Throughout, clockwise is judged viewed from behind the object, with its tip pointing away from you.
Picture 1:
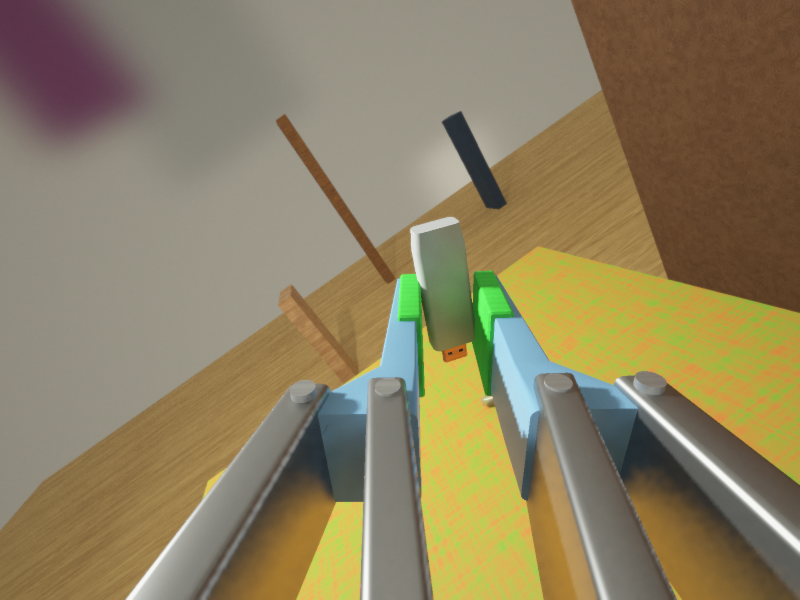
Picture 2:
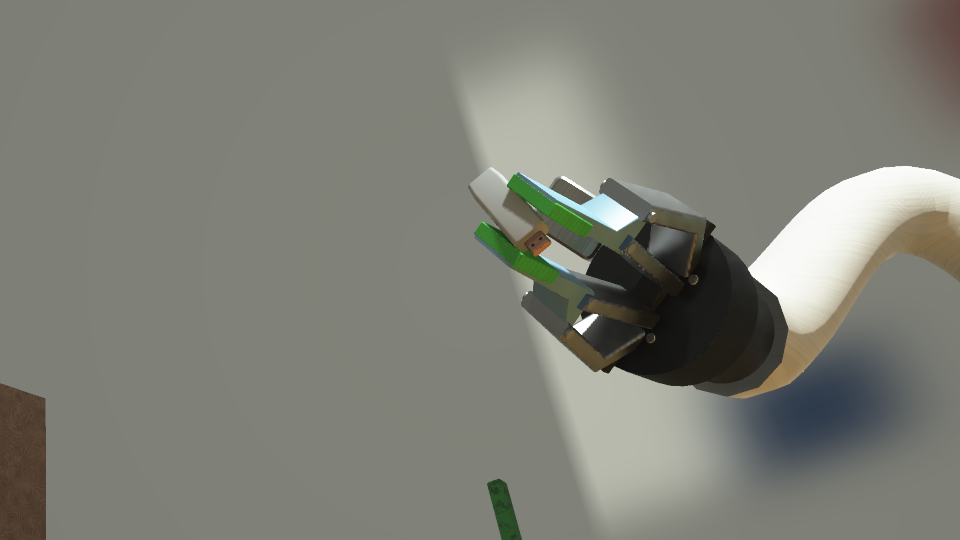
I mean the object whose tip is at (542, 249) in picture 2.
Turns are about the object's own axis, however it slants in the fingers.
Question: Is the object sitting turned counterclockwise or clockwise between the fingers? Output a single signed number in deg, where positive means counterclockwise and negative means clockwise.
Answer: 15
